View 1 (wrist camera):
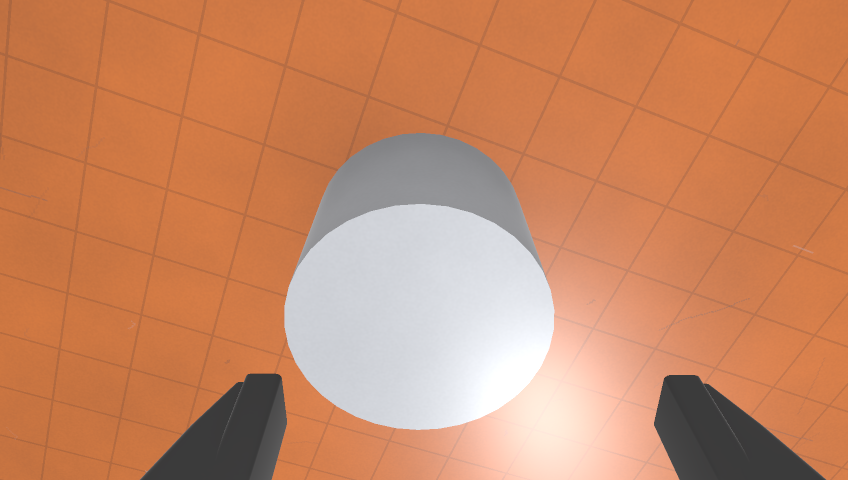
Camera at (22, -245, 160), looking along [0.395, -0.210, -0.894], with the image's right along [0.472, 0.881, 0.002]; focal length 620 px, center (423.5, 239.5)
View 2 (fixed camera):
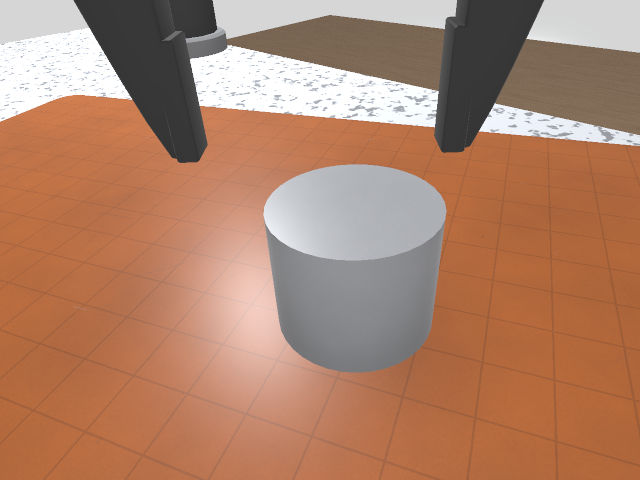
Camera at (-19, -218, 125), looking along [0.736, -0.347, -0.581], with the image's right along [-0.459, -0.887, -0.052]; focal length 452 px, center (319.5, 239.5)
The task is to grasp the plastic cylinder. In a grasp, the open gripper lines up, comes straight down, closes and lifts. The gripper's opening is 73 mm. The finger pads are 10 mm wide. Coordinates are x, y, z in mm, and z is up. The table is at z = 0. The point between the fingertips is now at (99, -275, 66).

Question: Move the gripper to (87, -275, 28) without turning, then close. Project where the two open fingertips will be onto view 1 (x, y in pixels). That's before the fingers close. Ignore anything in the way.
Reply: (289, 256) and (590, 257)

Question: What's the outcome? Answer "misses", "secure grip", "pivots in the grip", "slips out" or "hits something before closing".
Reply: secure grip
